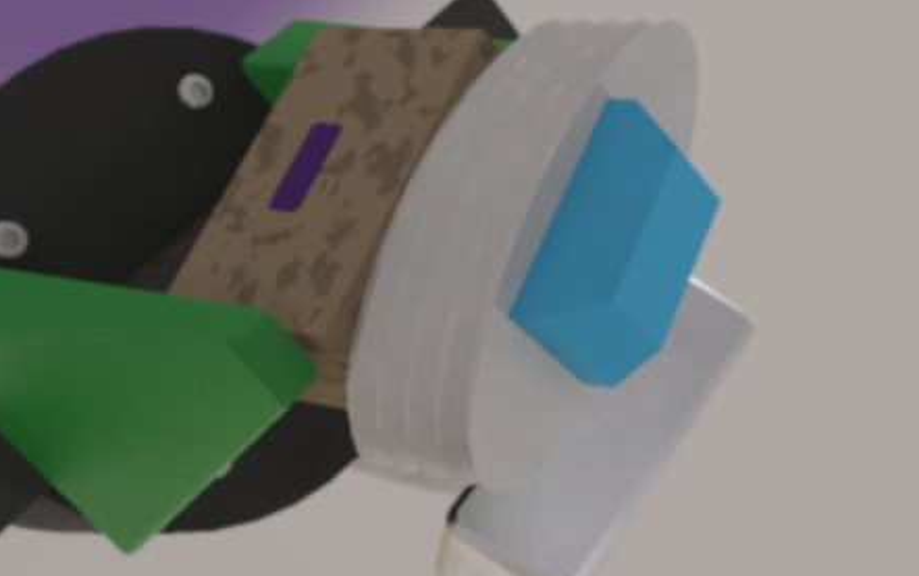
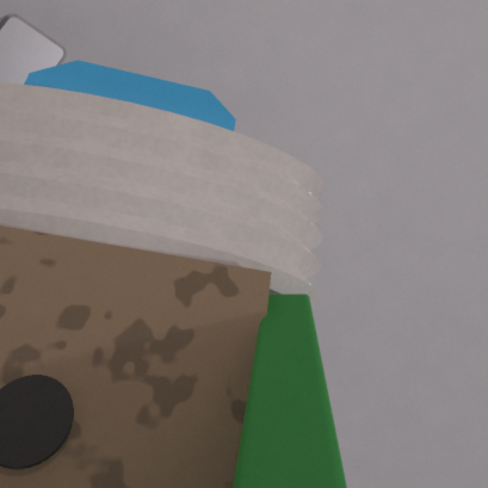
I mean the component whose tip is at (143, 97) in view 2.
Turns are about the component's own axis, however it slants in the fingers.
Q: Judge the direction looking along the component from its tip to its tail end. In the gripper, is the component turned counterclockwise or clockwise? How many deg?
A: Counterclockwise, 19 degrees

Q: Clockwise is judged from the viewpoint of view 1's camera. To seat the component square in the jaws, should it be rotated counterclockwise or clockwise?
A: Clockwise

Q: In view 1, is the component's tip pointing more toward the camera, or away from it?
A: Toward

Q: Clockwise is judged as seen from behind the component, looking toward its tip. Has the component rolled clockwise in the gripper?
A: Yes
